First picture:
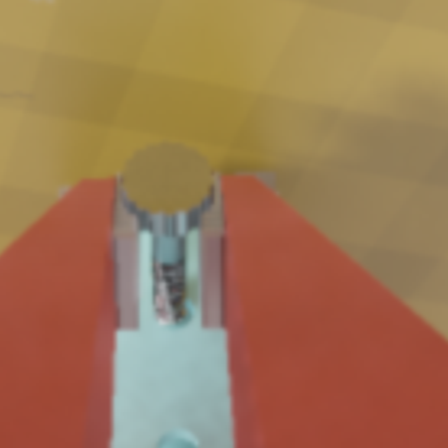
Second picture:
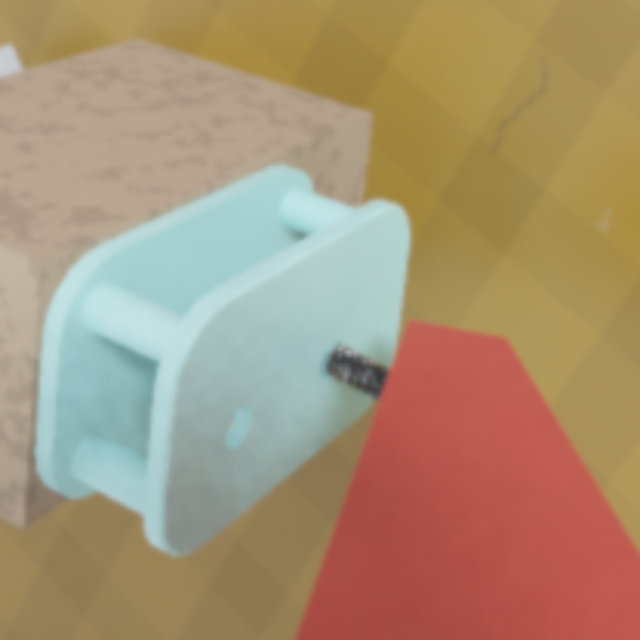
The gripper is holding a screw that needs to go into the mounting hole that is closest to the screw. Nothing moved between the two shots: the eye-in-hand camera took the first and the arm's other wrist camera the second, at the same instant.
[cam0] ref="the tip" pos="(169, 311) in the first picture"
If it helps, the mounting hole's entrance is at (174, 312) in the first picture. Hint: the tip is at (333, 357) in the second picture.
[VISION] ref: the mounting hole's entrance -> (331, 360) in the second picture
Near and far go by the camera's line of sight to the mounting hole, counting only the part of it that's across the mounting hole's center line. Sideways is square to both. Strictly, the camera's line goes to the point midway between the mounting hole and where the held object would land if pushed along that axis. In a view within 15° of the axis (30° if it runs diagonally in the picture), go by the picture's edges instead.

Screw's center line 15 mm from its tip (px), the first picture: (168, 237)
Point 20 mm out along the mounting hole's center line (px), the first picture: (156, 212)
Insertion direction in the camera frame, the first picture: [0.11, 0.56, 0.82]
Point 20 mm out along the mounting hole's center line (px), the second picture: (478, 424)
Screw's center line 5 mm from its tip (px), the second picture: (368, 376)
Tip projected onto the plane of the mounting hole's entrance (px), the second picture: (331, 356)
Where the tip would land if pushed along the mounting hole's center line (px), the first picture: (170, 312)

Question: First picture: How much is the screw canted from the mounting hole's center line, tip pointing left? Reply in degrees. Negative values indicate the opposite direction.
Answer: +5

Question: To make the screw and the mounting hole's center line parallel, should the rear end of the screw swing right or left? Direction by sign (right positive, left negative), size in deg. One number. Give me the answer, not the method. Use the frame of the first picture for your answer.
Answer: -5

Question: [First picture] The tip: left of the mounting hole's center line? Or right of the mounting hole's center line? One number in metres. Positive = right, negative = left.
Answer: -0.0005

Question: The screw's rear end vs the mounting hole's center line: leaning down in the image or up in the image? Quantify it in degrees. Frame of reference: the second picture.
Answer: 4° down
